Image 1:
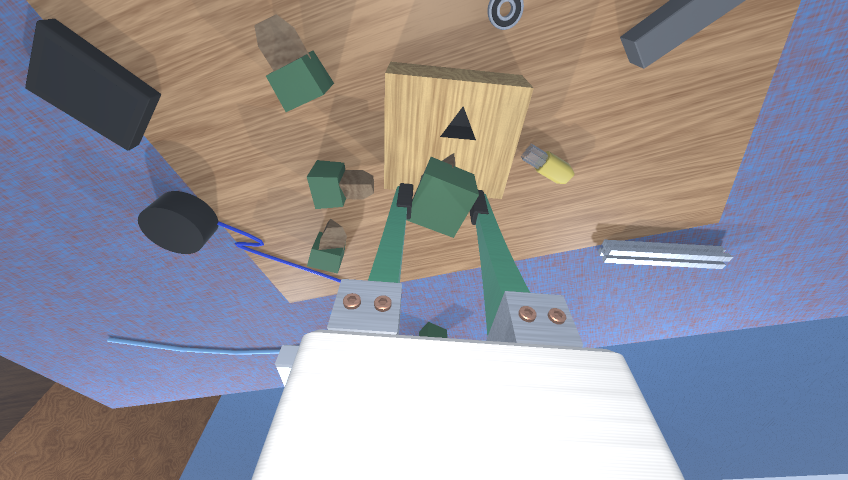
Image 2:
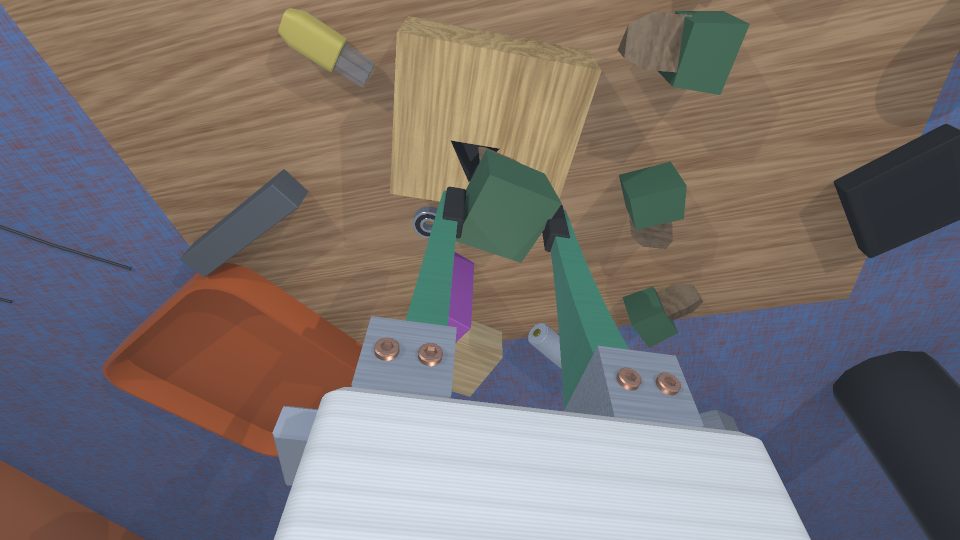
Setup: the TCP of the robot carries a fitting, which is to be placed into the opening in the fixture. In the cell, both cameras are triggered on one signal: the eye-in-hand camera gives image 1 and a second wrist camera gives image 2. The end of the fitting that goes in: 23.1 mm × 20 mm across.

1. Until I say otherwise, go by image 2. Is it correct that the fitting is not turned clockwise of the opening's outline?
No

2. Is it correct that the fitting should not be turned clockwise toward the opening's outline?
Yes

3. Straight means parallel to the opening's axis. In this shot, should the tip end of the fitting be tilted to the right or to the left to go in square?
It should be tilted to the right.

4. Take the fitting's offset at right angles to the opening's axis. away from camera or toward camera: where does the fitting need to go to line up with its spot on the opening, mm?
away from camera, 12 mm

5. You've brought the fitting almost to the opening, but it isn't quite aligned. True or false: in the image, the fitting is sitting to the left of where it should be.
False
